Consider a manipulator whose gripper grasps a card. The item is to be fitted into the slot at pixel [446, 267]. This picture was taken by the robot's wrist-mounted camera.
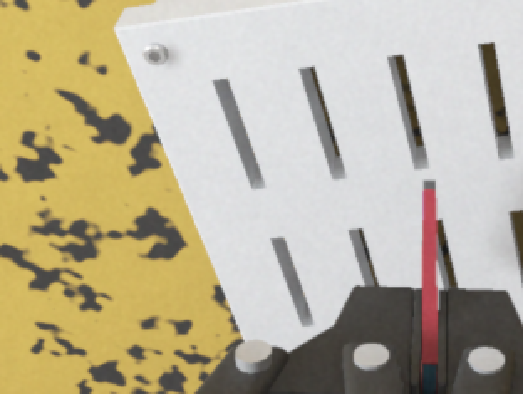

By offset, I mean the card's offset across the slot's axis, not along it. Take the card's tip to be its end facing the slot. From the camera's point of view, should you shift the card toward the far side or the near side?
The far side
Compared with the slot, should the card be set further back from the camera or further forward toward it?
Further back
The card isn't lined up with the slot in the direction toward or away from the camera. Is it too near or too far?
Too near
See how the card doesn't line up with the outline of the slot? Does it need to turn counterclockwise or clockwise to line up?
counterclockwise
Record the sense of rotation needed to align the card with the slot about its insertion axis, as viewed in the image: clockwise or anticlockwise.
anticlockwise
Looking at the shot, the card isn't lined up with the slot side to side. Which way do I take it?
Right
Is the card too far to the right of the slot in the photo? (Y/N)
N
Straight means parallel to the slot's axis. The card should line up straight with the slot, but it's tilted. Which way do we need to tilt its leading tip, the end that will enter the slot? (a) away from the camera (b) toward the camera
a
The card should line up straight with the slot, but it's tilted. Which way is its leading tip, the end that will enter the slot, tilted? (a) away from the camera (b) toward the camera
b
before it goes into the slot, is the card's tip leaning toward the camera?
yes
